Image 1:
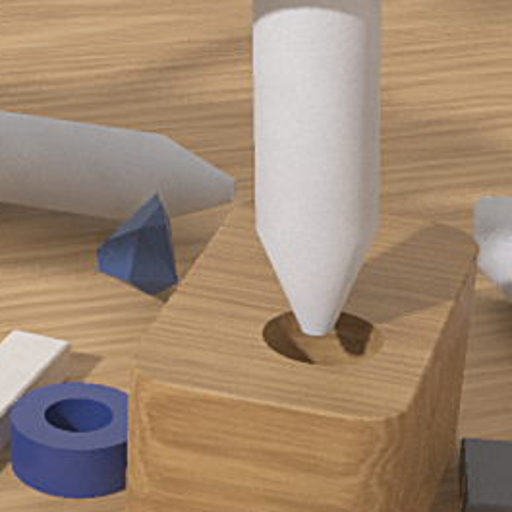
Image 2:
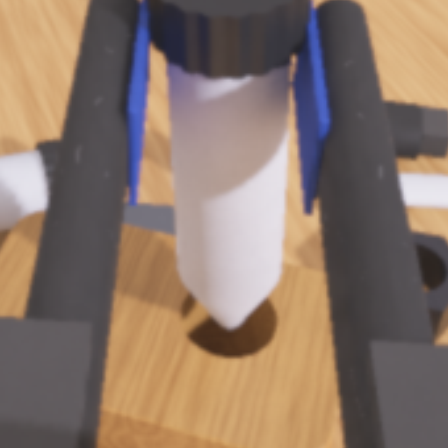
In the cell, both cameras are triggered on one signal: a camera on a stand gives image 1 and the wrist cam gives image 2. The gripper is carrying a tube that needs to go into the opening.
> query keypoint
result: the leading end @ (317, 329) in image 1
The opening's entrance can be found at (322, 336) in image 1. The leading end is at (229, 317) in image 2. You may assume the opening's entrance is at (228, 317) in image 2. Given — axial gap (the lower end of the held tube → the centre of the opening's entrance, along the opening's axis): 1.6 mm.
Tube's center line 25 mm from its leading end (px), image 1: (317, 214)
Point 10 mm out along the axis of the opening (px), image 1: (326, 293)
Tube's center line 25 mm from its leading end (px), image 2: (229, 256)
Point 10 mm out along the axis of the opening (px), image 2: (231, 292)
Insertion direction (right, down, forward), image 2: [-0.01, 0.80, 0.60]
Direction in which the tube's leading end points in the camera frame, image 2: [0.06, 0.76, 0.65]
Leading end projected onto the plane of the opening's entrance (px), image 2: (228, 321)
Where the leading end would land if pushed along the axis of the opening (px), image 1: (316, 336)

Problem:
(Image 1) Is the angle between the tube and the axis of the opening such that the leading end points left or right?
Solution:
Right

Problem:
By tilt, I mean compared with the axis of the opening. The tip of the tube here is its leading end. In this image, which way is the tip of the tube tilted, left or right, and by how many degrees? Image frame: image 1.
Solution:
Right, 4 degrees

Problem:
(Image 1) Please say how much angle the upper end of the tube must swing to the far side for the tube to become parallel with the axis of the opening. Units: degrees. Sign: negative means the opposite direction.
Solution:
-4

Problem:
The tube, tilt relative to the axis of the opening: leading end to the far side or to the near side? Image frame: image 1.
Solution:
Near side
